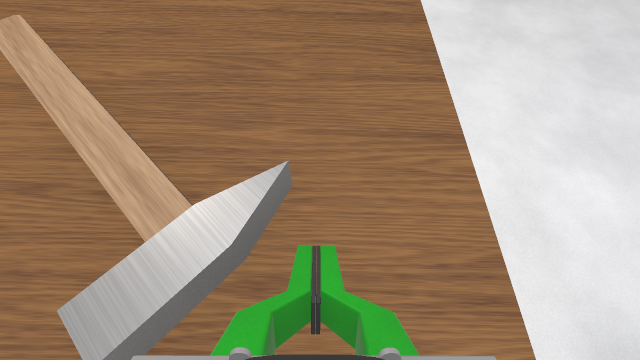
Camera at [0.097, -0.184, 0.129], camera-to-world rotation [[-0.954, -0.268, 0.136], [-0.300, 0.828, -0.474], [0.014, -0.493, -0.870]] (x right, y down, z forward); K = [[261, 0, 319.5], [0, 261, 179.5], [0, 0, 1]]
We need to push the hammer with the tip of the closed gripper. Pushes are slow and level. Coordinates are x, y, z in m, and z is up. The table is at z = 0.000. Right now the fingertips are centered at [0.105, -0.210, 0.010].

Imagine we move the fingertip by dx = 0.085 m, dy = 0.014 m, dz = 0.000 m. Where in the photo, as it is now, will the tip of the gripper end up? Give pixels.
[134, 232]

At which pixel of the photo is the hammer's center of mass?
[171, 233]

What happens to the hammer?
It slides along with almost no turn.
